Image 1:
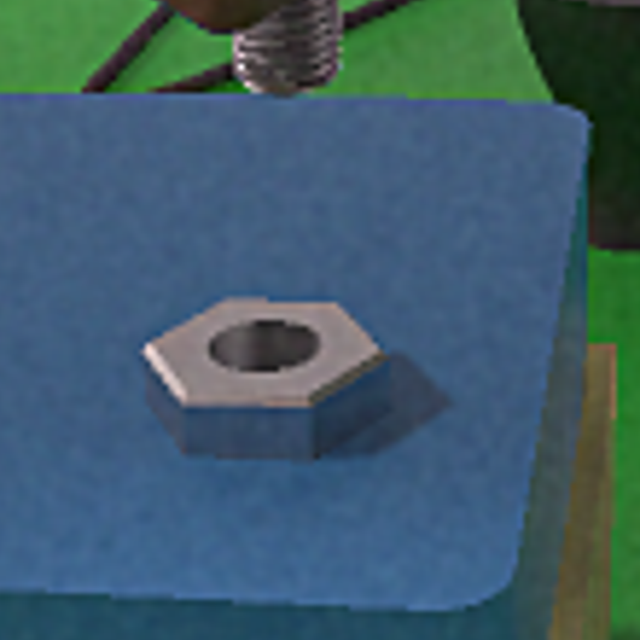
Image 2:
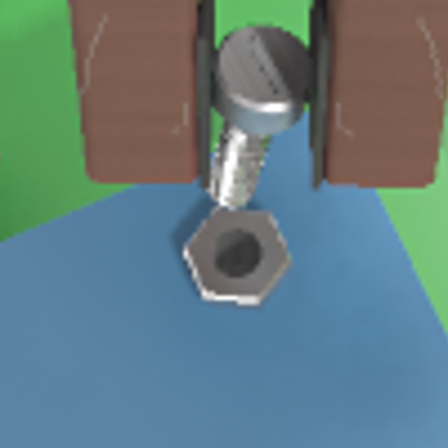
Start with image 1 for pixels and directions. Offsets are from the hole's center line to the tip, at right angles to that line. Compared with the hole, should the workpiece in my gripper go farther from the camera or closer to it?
It should go farther from the camera.
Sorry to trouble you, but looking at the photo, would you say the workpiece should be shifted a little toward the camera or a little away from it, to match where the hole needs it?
away
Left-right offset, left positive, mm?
-1.8 mm
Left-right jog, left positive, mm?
1.8 mm
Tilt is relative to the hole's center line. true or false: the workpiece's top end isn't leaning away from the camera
true
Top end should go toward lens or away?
away
